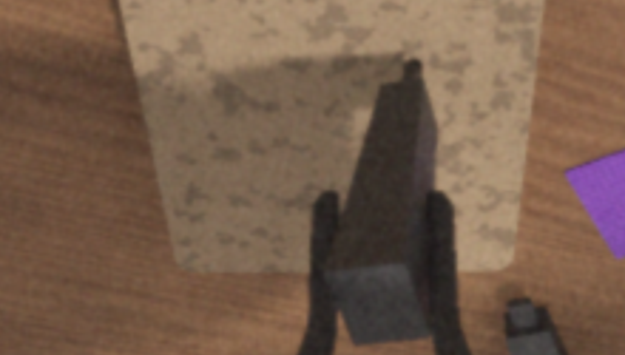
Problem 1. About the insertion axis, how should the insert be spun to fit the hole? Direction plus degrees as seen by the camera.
CW 15°

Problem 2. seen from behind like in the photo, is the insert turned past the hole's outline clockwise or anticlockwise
anticlockwise

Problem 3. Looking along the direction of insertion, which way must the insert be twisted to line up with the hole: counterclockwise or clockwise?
clockwise

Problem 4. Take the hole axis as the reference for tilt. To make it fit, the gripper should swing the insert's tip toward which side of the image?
Left

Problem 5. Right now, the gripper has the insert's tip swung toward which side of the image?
Right

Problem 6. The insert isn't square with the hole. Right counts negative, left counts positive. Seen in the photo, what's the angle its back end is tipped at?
6°

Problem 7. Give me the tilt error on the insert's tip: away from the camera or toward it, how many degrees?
Away from the camera, 5°

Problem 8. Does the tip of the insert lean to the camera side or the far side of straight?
It leans to the far side, by 5°.

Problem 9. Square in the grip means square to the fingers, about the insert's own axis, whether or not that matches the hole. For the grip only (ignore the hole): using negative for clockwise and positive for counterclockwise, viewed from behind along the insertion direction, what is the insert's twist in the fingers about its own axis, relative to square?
15°

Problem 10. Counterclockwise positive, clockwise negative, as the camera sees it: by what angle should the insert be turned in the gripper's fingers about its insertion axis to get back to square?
-15°

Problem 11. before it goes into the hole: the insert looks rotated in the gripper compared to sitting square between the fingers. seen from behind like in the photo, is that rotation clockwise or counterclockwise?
counterclockwise
